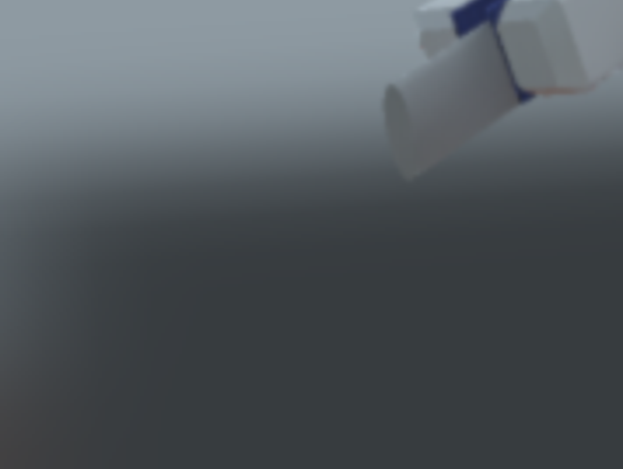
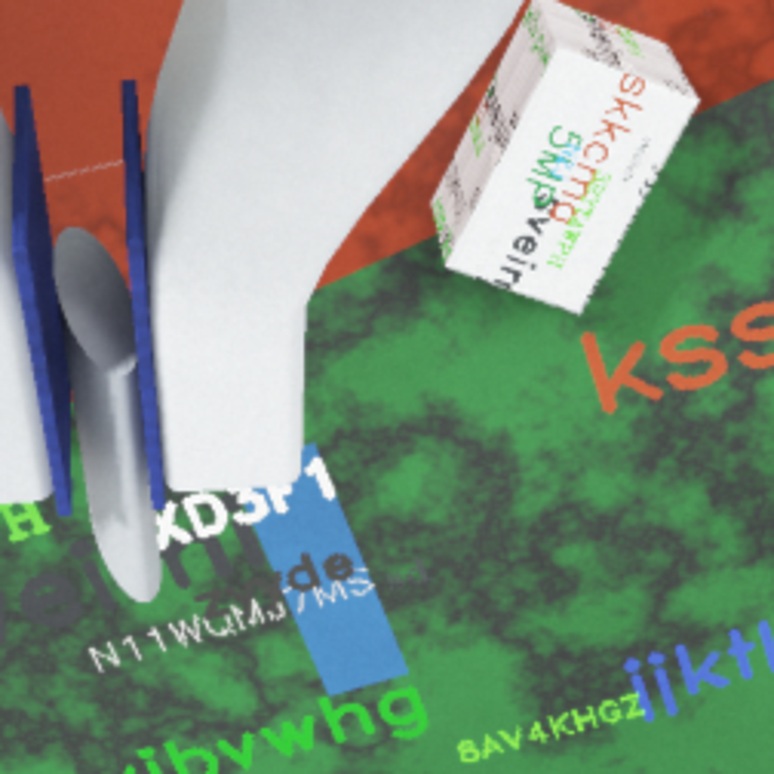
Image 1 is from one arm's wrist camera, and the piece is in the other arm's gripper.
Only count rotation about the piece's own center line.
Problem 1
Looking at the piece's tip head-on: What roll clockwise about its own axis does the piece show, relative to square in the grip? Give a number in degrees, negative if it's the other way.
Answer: 15

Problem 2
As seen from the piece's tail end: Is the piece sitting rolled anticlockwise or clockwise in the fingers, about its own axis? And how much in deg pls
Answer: Anticlockwise, 15°
